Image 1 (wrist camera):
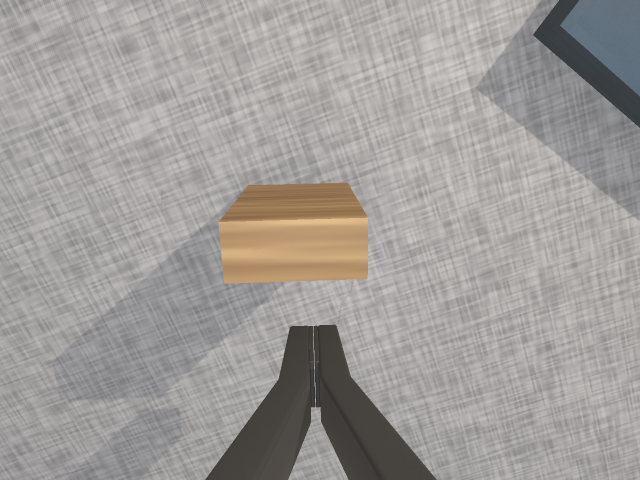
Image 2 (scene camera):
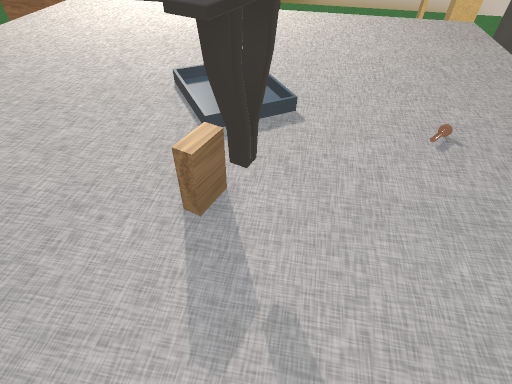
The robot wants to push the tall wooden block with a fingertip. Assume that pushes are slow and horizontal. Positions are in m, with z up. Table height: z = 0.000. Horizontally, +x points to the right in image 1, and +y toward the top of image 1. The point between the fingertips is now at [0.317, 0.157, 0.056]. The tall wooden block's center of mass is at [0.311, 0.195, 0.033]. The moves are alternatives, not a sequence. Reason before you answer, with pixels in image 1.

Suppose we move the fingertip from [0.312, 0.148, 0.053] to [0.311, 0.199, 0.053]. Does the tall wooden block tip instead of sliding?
Center of mass: [297, 223]
Path: [301, 365] to [296, 227]
The push is 0.053 m up, and the edge of the base is 0.009 m past the center of mass.
Tipping takes table friction over about 0.2, and most tables have more.
Answer: Yes.

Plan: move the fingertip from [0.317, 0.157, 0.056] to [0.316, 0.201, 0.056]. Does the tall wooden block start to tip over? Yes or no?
Center of mass: [297, 223]
Path: [313, 346] to [310, 222]
The push is 0.056 m up, and the edge of the base is 0.010 m past the center of mass.
Tipping takes table friction over about 0.2, and most tables have more.
Answer: Yes

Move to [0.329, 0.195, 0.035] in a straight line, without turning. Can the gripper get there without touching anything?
Path of the gripper's tip: [313, 346] to [346, 225]
Height above the table: 0.056 m to 0.035 m
After 0.025 m, a finger hits the tall wooden block at [352, 254].
Answer: No

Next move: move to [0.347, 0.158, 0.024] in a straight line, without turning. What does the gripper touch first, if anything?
Path of the gripper's tip: [313, 346] to [386, 303]
Height above the table: 0.056 m to 0.024 m
Nothing is in the way.
Answer: Nothing

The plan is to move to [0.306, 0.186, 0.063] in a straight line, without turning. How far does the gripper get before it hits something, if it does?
Path of the gripper's tip: [313, 346] to [277, 275]
Height above the table: 0.056 m to 0.063 m
After 0.023 m, a finger hits the tall wooden block at [261, 281].
Answer: About 0.023 m
